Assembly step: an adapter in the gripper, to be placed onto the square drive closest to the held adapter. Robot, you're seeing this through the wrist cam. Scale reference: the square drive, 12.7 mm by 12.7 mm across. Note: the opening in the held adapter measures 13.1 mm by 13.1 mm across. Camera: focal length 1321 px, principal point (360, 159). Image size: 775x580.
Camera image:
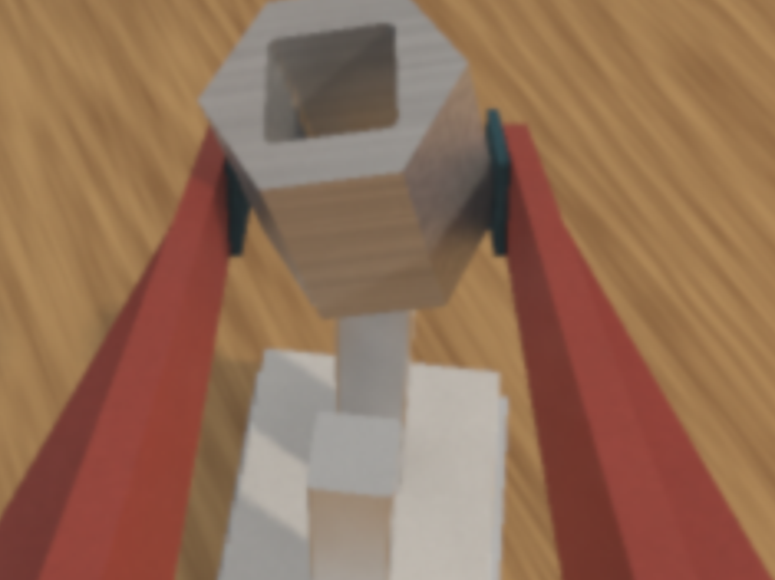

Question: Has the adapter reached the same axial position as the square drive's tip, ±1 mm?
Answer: no

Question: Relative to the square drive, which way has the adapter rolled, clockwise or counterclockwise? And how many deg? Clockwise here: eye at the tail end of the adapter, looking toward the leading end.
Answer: counterclockwise, 6°

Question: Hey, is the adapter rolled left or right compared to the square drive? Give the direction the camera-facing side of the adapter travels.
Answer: right
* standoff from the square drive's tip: 57.5 mm

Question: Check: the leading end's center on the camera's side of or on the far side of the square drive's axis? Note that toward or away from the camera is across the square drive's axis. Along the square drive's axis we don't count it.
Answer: camera's side

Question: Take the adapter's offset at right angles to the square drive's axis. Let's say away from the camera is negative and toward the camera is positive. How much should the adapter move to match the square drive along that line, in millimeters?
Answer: -2.6 mm
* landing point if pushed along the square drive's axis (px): (373, 469)
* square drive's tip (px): (354, 453)

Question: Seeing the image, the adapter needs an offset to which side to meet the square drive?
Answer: The left

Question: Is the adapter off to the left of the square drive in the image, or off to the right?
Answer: It's off to the right.
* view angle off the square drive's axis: 29°

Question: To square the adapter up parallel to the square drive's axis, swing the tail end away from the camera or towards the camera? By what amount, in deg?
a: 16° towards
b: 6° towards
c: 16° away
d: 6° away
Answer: d

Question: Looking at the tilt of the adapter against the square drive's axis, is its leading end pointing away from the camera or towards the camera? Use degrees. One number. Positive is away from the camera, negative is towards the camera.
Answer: 6
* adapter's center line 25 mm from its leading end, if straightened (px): (387, 64)
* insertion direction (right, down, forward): [-0.01, 0.66, 0.75]
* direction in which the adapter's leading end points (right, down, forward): [0.20, 0.57, 0.80]
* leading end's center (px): (382, 223)
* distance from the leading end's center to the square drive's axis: 3.9 mm
